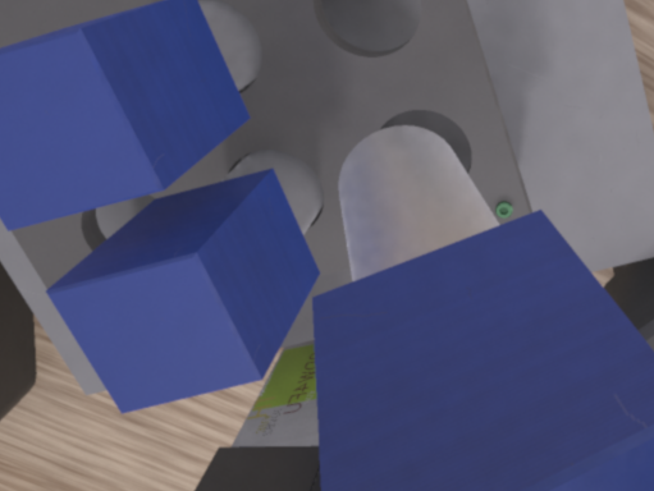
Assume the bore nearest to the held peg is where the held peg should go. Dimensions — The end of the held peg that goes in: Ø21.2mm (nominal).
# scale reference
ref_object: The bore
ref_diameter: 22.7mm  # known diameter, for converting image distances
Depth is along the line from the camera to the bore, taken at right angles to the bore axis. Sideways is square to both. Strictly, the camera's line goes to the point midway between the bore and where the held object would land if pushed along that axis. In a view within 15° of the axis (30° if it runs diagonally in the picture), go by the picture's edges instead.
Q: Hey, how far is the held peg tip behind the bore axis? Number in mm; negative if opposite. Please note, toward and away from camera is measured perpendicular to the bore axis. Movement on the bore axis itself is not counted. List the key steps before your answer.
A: Tip at (401, 182), bore at (422, 156)
Gap along the axis ≈ 33.4 mm
Pushed straight in, it lands at (429, 117)
Its miss has a component of 38.6 px toward the viewer
Scale that way ≈ 4.06 px/mm
Offset = 38.6 / 4.06 = 9.5 mm
Final answer: -9.5

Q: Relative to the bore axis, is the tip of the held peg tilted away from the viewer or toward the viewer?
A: away

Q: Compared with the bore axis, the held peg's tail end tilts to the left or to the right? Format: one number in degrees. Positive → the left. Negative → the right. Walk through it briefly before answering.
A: Tip at (401, 182)
50 mm back along its center line: (469, 362)
If it were straight, that would be at (310, 391)
The difference has a component of 136.7 px to the right
At about 9.43 px/mm, that's 136.7 / 9.43 = 14.5 mm
Its tail end leans asin(14.5 / 50) = 17° that way, so its tip points to the left
Final answer: -17

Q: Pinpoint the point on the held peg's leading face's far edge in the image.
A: (382, 235)

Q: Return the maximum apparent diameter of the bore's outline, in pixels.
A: 100 px

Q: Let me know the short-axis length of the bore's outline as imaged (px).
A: 89 px

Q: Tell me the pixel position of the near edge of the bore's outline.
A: (440, 113)

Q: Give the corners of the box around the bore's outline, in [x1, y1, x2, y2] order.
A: [372, 110, 471, 200]

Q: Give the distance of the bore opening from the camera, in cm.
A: 15.3 cm

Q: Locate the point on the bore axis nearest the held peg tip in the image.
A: (392, 229)
